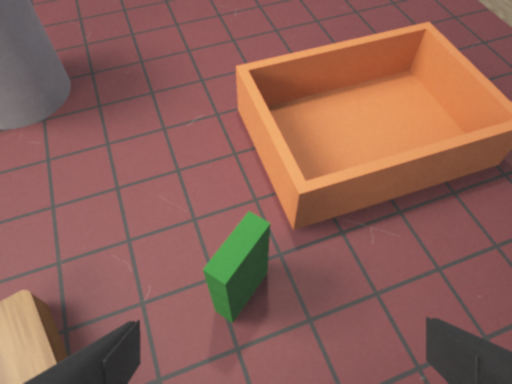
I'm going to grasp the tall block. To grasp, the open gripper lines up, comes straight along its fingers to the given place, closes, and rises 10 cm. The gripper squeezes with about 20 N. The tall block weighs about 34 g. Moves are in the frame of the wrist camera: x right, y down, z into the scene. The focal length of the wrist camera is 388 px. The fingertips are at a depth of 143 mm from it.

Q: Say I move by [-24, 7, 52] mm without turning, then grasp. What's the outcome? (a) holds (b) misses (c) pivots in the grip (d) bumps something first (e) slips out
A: b
